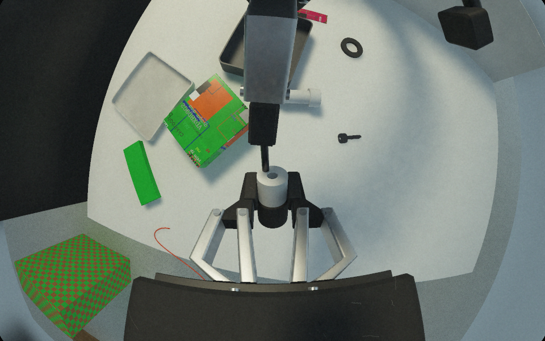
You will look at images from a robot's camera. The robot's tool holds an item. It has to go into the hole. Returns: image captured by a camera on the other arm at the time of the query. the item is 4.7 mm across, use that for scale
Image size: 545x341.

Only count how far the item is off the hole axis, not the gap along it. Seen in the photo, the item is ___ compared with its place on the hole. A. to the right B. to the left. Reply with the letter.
B
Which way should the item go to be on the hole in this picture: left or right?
right
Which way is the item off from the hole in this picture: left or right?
left
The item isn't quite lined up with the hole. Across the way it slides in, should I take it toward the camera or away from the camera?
toward
